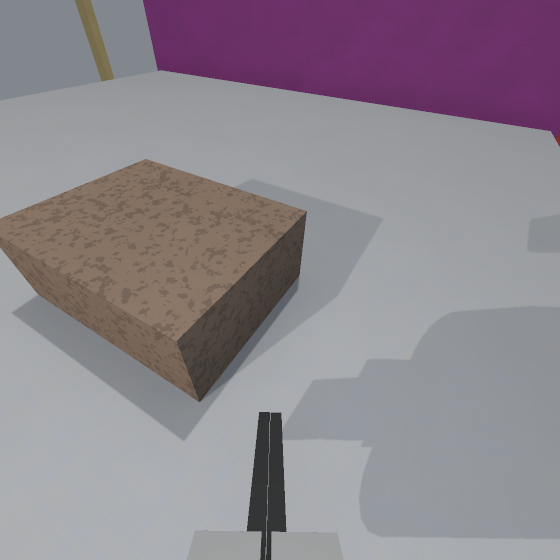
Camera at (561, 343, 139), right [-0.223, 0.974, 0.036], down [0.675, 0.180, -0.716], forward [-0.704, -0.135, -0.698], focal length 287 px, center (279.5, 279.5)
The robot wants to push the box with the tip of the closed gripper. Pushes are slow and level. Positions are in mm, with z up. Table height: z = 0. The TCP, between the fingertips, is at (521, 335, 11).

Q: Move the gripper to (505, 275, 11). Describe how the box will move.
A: It slides, and turns clockwise by about 15° (seen from above).

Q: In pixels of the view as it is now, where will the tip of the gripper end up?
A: (157, 364)

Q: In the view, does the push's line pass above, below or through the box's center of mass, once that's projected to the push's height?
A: Below it
